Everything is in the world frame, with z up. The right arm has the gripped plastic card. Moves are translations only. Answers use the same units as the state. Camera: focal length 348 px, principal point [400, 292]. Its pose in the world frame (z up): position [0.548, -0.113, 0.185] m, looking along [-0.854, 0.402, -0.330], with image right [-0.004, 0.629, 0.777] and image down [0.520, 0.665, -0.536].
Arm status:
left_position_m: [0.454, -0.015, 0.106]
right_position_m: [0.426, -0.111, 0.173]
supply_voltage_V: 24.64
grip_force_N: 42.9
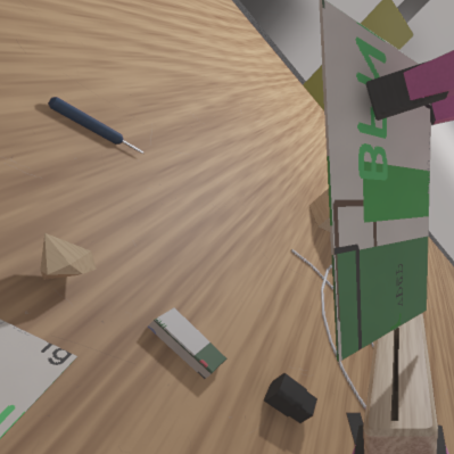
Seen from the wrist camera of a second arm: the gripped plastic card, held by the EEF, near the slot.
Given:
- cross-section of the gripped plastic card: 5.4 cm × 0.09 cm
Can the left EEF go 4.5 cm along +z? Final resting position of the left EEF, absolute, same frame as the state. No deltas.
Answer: [0.454, -0.015, 0.151]
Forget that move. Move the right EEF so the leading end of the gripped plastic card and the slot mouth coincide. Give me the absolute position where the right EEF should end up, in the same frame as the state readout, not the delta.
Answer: [0.427, -0.099, 0.166]
